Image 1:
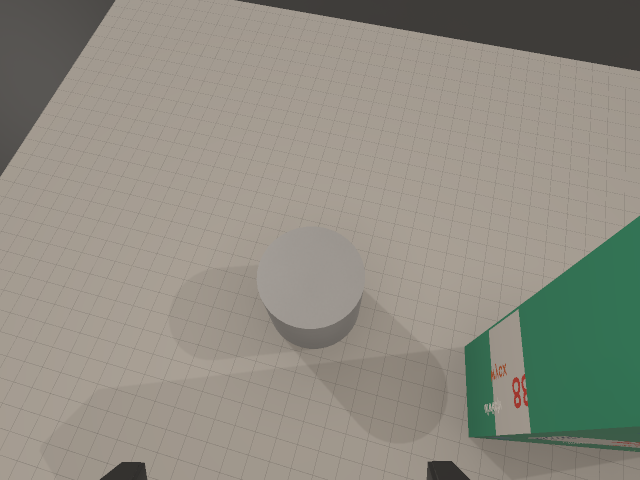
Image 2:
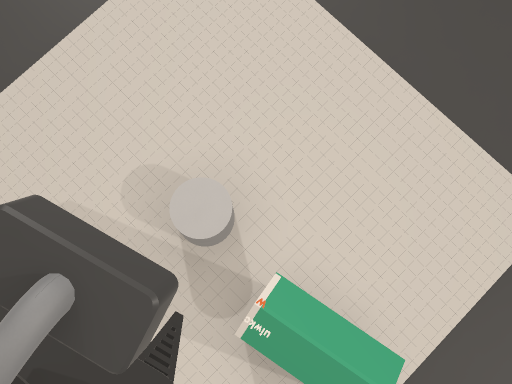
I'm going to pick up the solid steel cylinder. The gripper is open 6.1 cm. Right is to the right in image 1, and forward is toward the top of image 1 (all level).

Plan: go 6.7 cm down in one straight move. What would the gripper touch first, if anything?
Nothing
